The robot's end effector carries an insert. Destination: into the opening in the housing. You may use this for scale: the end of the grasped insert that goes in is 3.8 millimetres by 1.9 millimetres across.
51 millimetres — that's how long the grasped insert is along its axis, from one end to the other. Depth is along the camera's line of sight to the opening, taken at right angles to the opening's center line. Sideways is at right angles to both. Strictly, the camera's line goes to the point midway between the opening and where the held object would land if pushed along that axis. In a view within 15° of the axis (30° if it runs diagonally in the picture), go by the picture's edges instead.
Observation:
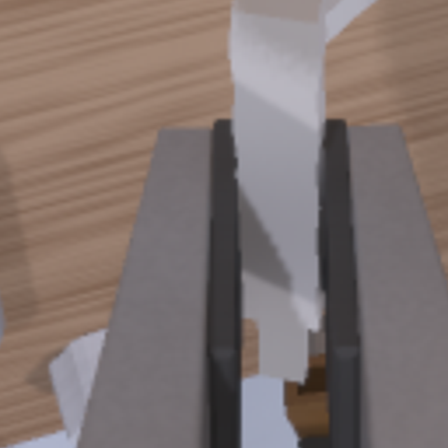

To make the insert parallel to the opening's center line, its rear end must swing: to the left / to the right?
Left

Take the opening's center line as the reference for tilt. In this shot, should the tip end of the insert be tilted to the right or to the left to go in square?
It should be tilted to the right.

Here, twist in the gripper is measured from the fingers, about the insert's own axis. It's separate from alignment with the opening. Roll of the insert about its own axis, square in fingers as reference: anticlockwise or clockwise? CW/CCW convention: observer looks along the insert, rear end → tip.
Clockwise

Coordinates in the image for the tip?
[284, 369]

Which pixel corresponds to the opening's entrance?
[322, 378]

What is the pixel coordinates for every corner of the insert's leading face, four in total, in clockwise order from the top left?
[263, 355], [308, 363], [304, 384], [259, 376]

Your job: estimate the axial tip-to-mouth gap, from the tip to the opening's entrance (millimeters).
2.5

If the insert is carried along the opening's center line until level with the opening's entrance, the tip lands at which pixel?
[291, 383]

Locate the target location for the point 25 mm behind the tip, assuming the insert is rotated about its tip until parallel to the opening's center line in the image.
[206, 216]
